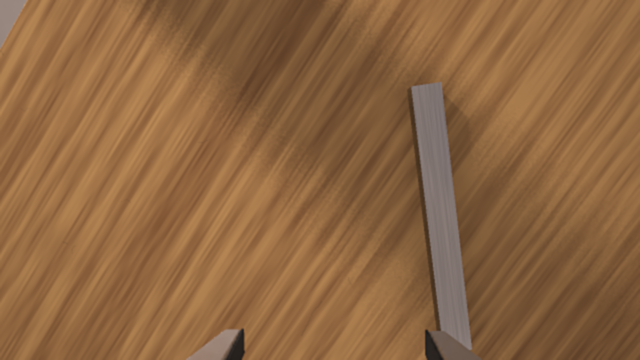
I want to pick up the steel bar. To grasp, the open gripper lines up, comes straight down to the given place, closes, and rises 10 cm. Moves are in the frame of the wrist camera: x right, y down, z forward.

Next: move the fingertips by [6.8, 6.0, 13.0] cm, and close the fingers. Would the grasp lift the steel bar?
No.

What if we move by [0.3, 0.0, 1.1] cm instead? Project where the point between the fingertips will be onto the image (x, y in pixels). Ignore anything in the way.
[342, 327]
